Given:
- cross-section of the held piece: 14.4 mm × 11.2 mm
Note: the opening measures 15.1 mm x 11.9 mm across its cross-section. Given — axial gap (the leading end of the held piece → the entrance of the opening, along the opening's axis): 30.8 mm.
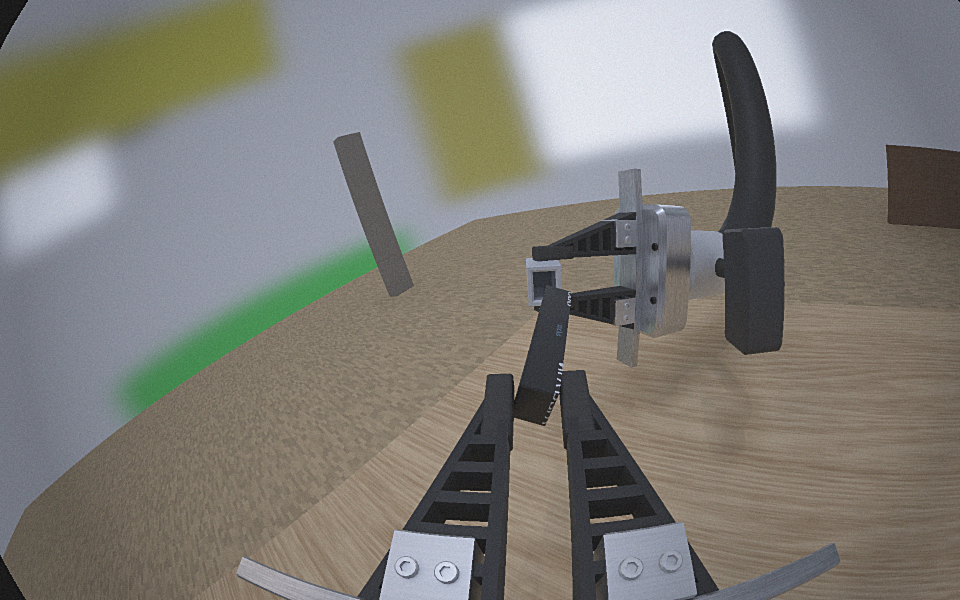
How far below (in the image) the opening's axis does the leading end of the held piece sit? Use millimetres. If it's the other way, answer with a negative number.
0.8
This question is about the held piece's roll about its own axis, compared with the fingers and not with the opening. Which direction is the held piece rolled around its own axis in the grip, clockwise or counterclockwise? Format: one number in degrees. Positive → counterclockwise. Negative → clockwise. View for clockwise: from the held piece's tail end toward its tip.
-16
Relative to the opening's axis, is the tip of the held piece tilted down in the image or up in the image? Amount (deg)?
up, 15°
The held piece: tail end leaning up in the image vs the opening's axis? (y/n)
no
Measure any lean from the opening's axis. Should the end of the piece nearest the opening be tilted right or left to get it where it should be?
left
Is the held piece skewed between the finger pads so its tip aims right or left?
right
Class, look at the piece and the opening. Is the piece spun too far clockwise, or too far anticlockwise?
clockwise
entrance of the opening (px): [544, 286]
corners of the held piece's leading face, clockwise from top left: [547, 285], [570, 292], [562, 317], [540, 311]
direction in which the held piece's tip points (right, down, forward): [0.24, -0.48, 0.84]
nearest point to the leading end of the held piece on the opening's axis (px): [548, 300]
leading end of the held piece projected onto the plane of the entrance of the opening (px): [550, 287]
